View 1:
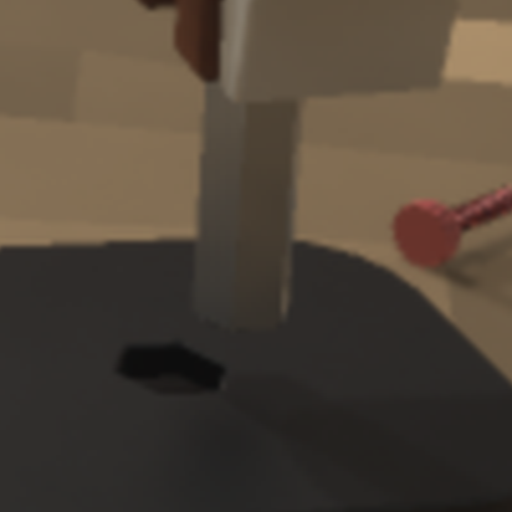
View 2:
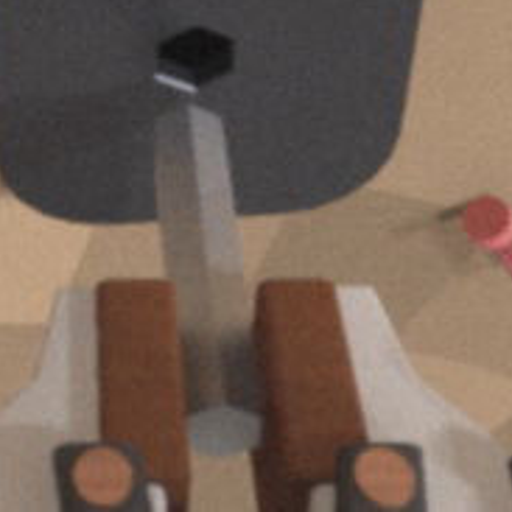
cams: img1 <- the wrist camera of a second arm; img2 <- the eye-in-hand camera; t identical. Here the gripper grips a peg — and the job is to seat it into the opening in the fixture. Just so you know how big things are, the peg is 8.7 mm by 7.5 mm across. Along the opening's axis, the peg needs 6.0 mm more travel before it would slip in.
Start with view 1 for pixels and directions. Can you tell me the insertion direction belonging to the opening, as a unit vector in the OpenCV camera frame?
[-0.03, 0.96, 0.27]

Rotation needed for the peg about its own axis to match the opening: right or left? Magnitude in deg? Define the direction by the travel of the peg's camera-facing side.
2° right

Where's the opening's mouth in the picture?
[171, 367]

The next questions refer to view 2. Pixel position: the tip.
[186, 129]

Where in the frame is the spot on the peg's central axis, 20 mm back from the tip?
[203, 278]

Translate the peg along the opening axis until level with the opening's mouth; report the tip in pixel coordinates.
[179, 90]

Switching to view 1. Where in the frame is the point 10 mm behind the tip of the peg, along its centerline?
[247, 205]

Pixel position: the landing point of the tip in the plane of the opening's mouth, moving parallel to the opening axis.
[233, 373]

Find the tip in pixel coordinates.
[239, 310]

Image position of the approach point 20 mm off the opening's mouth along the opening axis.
[190, 153]

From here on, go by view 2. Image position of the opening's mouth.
[195, 58]

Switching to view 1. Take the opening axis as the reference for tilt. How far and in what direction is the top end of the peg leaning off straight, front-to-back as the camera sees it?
4° toward the camera

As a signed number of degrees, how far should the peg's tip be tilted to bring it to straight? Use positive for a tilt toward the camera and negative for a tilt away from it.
+4°
